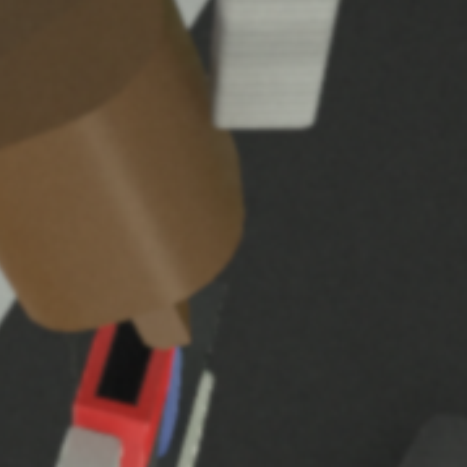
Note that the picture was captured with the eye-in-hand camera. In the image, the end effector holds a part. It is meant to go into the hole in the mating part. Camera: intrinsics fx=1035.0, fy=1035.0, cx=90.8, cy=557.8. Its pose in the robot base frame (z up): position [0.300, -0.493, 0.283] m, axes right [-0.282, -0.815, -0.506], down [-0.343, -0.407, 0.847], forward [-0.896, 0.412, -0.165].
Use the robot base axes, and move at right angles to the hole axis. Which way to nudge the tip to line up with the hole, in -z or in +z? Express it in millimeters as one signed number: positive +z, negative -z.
1.5

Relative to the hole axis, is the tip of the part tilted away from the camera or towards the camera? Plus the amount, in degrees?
6° towards

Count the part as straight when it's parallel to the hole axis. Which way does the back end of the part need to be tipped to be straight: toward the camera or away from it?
The back end needs to be tipped toward the camera.

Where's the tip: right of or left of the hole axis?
Right

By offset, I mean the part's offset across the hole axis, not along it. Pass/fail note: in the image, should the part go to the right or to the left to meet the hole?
To the left

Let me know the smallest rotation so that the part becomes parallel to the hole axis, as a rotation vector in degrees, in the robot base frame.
[-2, 6, -24]

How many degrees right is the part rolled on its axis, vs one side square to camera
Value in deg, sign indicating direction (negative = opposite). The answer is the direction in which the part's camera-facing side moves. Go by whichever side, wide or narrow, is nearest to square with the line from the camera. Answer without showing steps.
-18

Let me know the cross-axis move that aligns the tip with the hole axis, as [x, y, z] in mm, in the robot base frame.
[1.6, 5.3, 1.5]

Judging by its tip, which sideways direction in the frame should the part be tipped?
Left

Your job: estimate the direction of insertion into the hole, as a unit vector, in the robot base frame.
[-0.96, 0.25, 0.16]

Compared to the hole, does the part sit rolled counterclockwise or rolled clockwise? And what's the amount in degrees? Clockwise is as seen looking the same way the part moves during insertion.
17° counterclockwise

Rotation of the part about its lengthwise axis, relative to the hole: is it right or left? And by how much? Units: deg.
17° right

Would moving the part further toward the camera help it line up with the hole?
No

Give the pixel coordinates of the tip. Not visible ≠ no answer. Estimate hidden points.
(175, 320)

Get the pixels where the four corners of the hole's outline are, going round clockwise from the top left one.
(121, 316), (158, 325), (135, 404), (96, 395)

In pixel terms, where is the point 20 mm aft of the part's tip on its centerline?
(117, 204)

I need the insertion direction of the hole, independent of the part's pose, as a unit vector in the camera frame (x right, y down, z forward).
[-0.01, 0.36, 0.93]

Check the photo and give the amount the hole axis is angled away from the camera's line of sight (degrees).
32

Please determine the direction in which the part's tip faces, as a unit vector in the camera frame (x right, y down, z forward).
[0.39, 0.46, 0.80]

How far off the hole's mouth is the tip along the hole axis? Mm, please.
11.8 mm

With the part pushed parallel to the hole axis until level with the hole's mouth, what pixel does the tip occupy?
(168, 369)

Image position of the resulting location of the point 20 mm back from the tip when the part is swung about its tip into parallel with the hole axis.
(191, 214)
